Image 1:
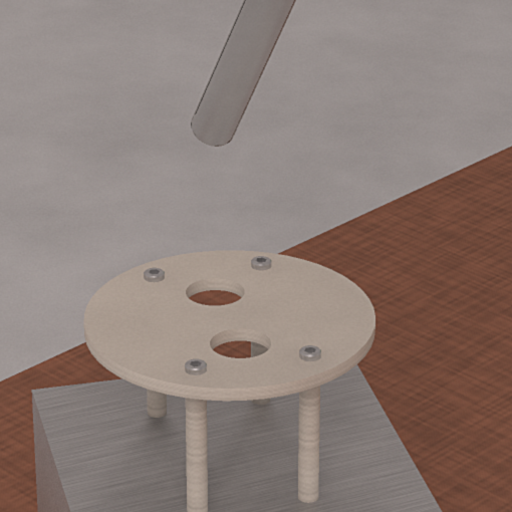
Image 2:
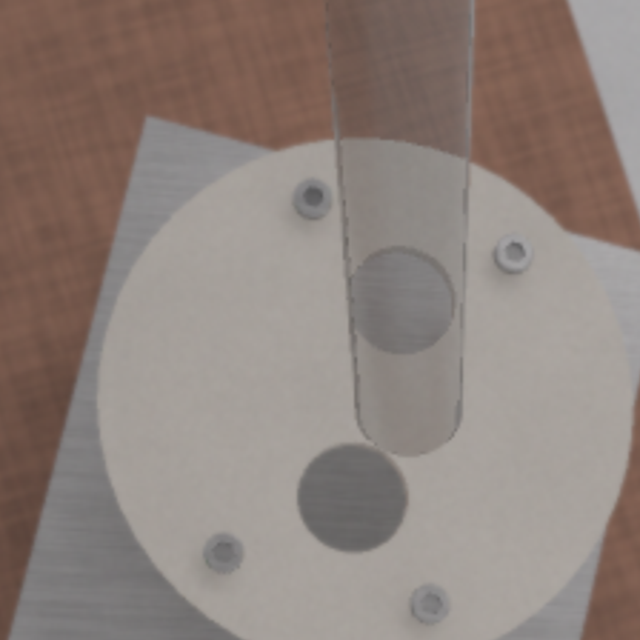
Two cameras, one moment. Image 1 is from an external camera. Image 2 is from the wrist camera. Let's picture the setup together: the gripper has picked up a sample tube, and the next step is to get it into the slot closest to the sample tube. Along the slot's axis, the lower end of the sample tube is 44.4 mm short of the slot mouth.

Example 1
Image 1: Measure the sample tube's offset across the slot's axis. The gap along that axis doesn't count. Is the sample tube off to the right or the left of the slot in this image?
The left
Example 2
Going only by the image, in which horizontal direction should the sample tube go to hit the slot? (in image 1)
Rightward
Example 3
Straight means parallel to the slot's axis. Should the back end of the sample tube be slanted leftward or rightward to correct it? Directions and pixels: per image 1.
It should be slanted leftward.
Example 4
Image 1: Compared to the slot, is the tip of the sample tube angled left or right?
Left.
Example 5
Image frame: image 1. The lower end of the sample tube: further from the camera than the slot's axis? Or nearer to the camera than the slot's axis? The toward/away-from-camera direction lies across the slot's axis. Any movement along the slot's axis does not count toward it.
Nearer
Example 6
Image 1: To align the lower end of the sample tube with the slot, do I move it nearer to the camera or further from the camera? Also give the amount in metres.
Further, 0.003 m
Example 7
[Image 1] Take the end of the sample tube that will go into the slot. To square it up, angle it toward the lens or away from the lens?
Toward the lens
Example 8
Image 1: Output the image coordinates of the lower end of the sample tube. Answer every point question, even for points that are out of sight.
[211, 131]
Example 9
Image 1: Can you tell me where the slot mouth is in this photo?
[215, 291]
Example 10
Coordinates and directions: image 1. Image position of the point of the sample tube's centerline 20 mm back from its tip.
[237, 72]
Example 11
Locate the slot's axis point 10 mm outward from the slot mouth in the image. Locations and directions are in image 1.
[214, 255]
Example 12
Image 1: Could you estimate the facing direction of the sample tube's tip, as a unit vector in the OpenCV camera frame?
[-0.32, 0.62, 0.71]
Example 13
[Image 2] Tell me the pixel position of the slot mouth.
[353, 497]
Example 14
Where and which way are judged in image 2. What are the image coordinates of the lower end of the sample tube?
[409, 416]
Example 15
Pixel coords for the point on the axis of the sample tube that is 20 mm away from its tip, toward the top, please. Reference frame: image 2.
[405, 278]
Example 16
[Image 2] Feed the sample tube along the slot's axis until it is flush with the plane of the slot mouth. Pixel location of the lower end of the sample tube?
[368, 477]
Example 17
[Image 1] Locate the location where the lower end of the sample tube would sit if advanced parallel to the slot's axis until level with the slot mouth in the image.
[212, 298]
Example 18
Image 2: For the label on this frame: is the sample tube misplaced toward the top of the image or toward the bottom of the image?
Top
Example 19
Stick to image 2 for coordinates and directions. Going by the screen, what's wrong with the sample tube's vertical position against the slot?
It's high
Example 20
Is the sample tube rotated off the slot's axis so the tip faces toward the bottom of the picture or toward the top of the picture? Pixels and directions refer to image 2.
Down
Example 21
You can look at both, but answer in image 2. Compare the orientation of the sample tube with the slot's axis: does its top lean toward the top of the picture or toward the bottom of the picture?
Up
